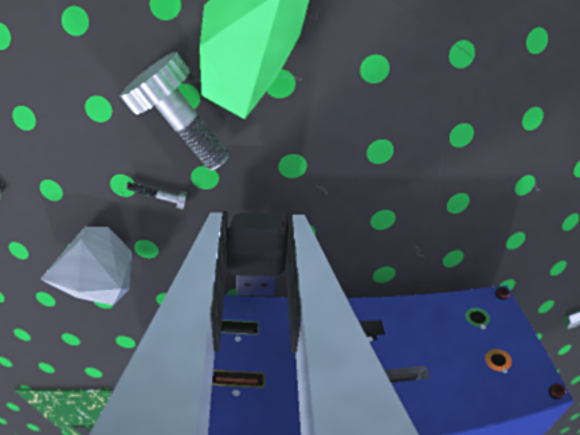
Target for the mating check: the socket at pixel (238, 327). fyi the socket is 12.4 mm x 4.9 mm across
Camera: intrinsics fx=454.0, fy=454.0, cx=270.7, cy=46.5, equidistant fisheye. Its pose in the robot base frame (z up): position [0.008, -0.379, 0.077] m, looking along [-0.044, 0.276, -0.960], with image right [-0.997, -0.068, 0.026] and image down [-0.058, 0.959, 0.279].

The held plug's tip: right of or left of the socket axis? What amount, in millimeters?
Right, 4.4 mm

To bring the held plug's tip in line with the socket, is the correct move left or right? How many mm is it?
Left, 4.4 mm

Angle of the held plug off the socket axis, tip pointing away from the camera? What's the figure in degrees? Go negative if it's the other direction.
+2

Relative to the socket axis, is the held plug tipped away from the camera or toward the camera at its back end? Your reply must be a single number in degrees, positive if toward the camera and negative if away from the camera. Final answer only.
+2

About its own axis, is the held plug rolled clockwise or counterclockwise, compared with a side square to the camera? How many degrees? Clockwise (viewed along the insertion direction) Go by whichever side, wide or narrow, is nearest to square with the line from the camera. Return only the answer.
0°

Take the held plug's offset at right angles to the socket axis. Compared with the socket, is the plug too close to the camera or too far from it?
Too far

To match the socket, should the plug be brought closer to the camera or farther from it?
Closer

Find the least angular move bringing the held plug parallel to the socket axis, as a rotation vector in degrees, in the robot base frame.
[1, 0, -3]

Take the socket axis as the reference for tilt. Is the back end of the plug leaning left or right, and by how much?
Left, 3°

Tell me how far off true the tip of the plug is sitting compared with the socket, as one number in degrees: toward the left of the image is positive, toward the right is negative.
-3°

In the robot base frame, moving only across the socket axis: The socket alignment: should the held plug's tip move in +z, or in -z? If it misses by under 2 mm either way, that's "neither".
+z

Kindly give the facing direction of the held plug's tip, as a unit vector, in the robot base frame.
[-0.03, 1.00, -0.02]

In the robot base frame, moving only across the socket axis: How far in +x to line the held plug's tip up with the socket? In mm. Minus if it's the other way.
+4.8
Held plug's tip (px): (255, 291)
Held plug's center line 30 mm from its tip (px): (257, 222)
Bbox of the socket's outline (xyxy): [218, 320, 257, 333]
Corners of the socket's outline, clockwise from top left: (219, 320), (257, 322), (257, 333), (218, 331)
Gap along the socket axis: 11.3 mm
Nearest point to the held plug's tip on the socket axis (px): (240, 305)
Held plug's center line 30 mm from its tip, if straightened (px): (263, 221)
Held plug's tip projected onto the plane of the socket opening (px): (253, 312)
